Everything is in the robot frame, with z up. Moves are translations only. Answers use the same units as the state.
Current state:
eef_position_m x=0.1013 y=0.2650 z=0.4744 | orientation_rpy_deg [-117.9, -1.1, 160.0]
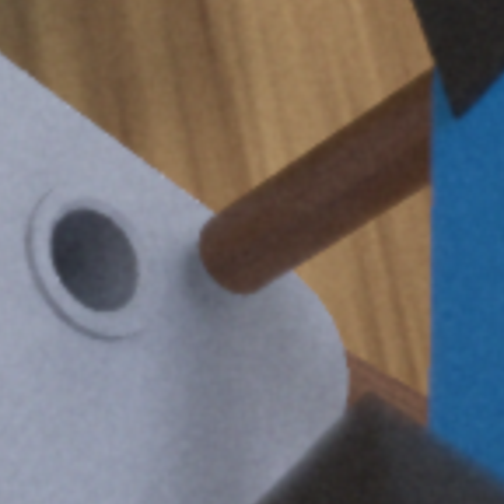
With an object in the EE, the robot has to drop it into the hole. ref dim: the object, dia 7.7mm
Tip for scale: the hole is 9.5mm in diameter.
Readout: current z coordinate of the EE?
0.4744

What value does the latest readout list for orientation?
[-117.9, -1.1, 160.0]

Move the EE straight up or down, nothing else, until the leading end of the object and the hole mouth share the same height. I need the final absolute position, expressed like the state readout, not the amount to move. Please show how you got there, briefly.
Now at x=0.1013 y=0.2650 z=0.4744
Move by x=0.0000 y=0.0000 z=-0.0035
x: 0.1013 + 0.0000 = 0.1013
y: 0.2650 + 0.0000 = 0.2650
z: 0.4744 - 0.0035 = 0.4709
Final answer: x=0.1013 y=0.2650 z=0.4709

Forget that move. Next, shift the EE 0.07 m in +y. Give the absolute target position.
x=0.1013 y=0.3350 z=0.4744
